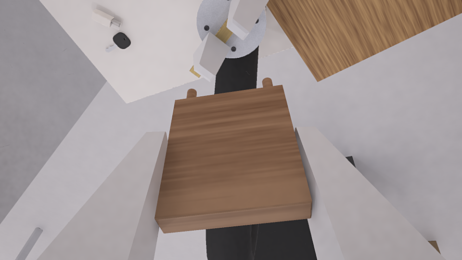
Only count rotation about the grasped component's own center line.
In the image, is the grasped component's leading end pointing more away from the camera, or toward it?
Away
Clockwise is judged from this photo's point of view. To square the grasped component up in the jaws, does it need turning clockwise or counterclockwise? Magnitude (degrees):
8 degrees clockwise
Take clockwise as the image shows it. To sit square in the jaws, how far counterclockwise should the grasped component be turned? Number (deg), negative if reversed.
-8
